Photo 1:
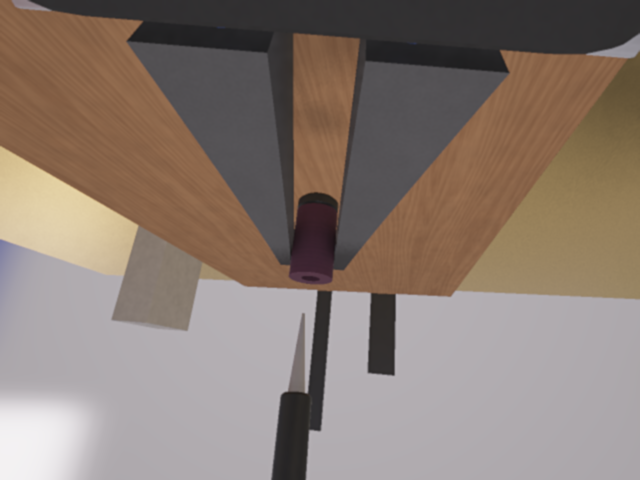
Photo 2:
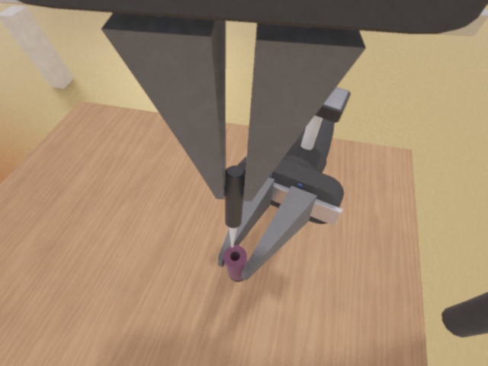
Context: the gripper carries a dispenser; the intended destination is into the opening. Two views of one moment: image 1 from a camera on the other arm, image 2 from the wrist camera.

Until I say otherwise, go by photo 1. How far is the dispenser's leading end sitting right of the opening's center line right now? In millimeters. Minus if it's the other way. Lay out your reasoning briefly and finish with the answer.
Tip at (303, 313), opening at (310, 278)
Gap along the axis ≈ 15.2 mm
Pushed straight in, it lands at (307, 277)
Its miss has a component of 3.3 px left
Scale that way ≈ 2.35 px/mm
Offset = 3.3 / 2.35 = 1.4 mm
So: -1.4

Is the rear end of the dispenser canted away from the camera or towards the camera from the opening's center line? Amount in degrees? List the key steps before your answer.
If it were straight, the dispenser would be seen about 80° from end-on
It's seen about 70° from end-on
Its rear end leans 80 - 70 = 10° towards the camera, so its tip points away from the camera
So: Towards, 10°

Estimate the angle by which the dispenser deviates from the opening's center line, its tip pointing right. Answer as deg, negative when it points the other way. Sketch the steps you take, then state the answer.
Tip at (303, 313)
50 mm back along its center line: (290, 457)
If it were straight, that would be at (288, 454)
The difference has a component of 2.7 px right
At about 2.91 px/mm, that's 2.7 / 2.91 = 0.9 mm
Its rear end leans asin(0.9 / 50) = 1° that way, so its tip points left
So: -1
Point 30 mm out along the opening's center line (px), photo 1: (302, 351)
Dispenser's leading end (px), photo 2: (232, 246)
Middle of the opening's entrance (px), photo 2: (235, 256)
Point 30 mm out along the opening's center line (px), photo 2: (231, 239)
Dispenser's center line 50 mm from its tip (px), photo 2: (234, 203)
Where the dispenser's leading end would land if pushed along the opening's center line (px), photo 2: (233, 254)

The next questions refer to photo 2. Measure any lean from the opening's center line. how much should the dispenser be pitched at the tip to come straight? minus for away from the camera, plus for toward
-7°

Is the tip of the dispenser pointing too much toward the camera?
Yes
